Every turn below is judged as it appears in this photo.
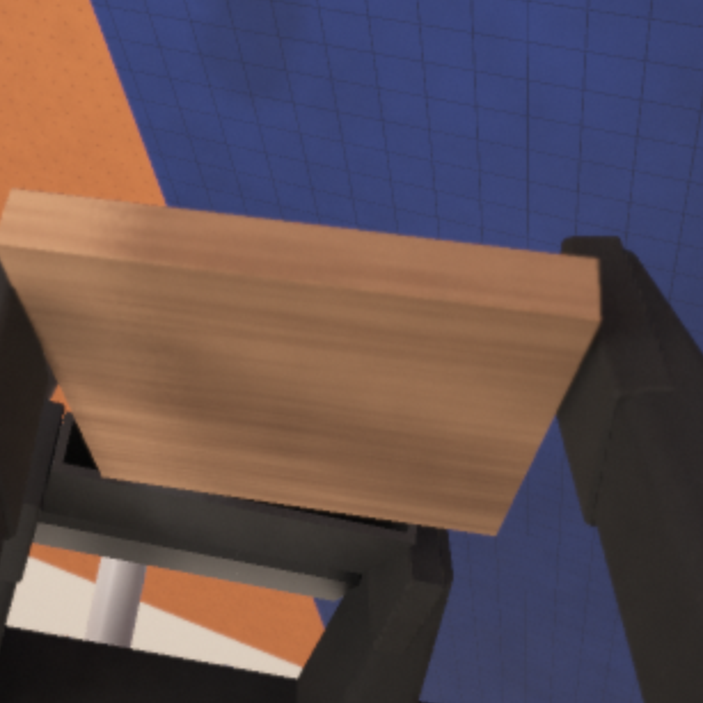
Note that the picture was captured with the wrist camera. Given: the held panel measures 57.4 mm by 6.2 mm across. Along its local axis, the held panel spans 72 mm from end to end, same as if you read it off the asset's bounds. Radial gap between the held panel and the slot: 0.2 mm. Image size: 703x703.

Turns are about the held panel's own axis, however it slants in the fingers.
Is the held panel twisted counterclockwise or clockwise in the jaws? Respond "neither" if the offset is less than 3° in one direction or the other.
clockwise
